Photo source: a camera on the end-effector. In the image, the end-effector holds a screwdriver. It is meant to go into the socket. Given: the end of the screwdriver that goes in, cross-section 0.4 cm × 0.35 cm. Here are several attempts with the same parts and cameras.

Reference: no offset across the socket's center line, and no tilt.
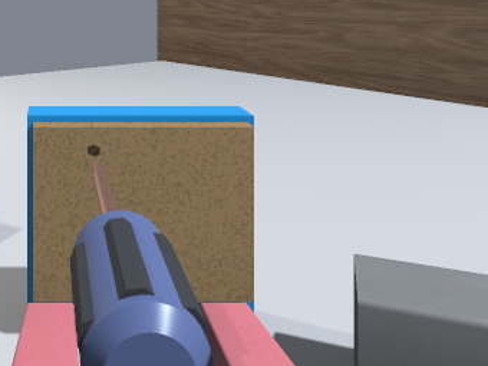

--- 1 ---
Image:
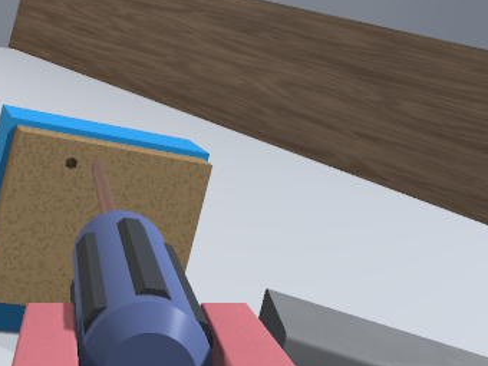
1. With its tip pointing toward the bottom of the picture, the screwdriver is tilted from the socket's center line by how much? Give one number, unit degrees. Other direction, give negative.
4

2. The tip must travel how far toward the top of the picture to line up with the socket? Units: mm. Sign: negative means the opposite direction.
-8

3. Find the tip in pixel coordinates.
(97, 166)

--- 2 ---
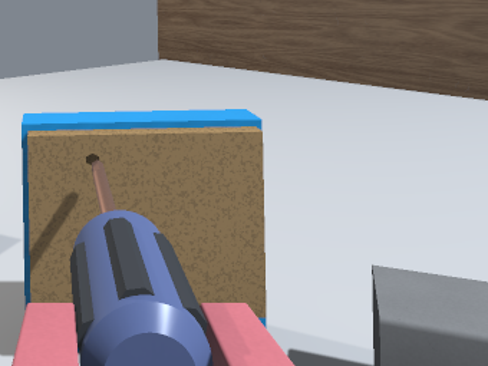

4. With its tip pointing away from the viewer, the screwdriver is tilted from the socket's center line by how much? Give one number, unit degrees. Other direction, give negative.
0

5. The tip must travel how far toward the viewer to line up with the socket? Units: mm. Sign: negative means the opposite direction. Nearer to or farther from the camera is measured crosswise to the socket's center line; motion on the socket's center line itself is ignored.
1

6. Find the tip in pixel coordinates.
(97, 166)

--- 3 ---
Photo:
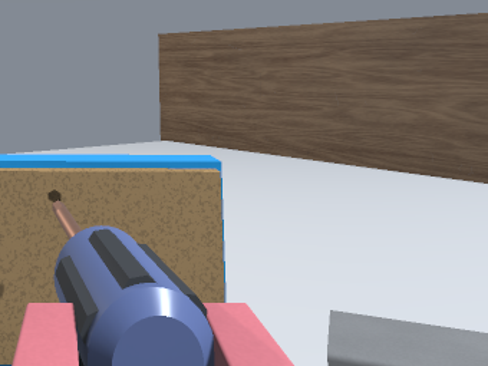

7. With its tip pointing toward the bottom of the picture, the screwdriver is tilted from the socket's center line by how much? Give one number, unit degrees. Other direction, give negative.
0

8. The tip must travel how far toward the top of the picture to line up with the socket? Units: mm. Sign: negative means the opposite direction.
1

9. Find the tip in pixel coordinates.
(57, 206)

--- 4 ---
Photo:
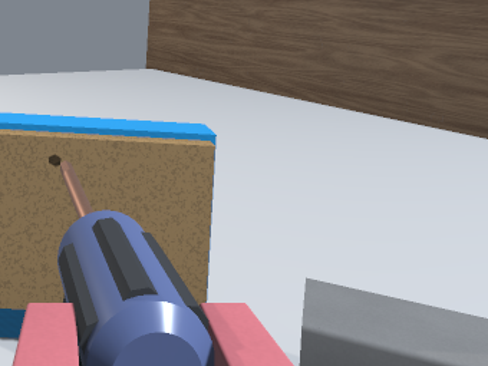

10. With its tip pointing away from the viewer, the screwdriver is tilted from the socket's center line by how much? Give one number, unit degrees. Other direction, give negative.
0

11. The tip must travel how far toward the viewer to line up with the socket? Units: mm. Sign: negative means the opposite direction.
-4

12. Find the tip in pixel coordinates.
(65, 166)
